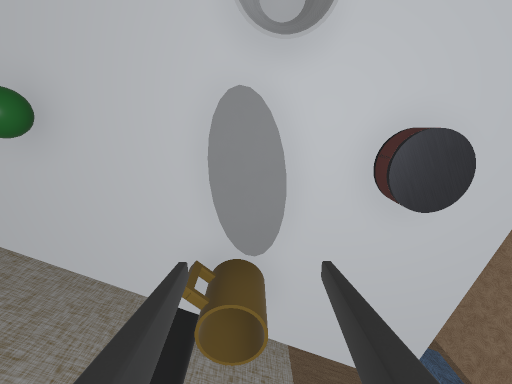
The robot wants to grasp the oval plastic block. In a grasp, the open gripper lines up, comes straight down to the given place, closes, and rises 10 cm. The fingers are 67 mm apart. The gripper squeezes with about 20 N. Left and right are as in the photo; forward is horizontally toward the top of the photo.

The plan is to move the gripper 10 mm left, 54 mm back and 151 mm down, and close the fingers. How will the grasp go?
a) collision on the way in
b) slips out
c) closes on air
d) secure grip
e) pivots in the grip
b

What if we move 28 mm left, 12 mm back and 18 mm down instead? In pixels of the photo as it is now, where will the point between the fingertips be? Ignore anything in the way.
[206, 271]

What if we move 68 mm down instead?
[254, 221]
